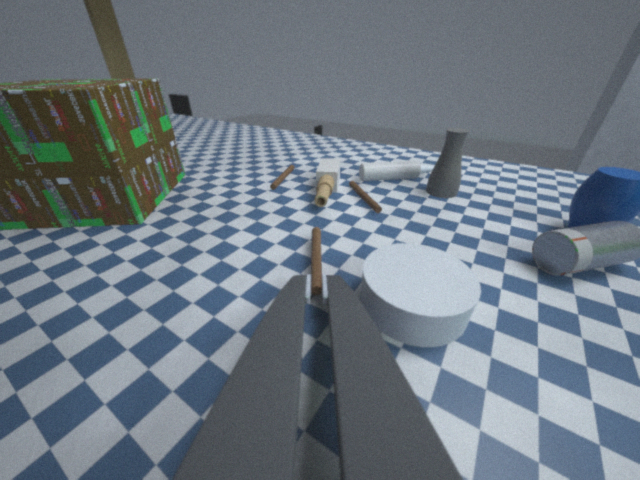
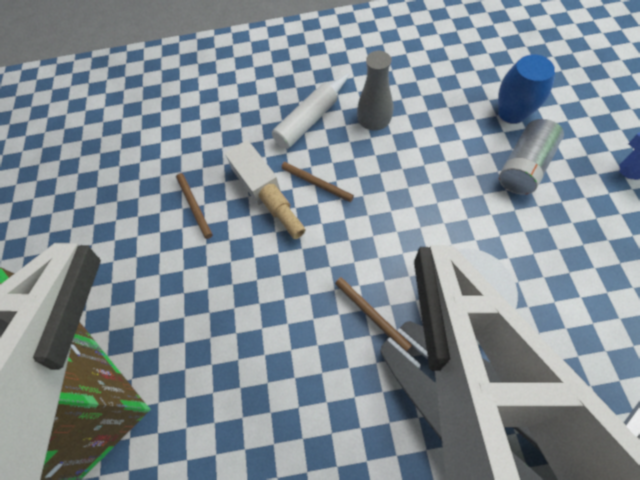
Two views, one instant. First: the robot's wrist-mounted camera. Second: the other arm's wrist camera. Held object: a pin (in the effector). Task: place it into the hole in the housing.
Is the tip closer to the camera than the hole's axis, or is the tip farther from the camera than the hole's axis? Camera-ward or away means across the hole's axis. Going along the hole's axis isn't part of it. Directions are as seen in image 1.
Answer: Farther
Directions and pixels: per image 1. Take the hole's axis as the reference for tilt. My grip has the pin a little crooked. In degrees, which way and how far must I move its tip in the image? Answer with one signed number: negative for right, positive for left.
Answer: -8.0°
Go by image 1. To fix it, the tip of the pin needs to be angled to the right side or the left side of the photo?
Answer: It needs to be angled to the right side.
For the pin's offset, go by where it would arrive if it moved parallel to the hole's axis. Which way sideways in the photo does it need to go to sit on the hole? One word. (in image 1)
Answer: left
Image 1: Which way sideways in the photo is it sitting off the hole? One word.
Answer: right
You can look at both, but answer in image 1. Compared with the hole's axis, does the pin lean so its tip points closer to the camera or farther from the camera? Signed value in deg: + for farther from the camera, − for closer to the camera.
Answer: +2.2
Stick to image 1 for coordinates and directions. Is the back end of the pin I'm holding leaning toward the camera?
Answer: Yes.
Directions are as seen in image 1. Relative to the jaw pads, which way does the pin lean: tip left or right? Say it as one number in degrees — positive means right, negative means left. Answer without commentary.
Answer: 0.0
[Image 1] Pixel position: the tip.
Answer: (316,230)
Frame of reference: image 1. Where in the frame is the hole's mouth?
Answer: (320,201)
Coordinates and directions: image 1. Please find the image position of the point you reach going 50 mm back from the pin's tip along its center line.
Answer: (316,277)
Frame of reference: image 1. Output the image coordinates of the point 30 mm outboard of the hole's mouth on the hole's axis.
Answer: (315,218)
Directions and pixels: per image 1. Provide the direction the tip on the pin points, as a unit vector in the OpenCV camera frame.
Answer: [0.00, -0.56, 0.83]
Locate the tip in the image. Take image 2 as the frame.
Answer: (338,280)
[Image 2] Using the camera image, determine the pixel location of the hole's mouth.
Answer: (299,234)
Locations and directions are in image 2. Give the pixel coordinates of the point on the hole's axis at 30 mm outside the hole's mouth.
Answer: (324,267)
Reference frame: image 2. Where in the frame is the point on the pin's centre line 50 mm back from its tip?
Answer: (395,336)
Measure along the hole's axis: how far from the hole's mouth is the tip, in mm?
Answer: 42.0 mm
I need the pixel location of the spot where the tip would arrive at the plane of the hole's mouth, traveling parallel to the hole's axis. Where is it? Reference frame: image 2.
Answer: (302,234)
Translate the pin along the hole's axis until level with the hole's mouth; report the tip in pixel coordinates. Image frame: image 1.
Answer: (323,204)
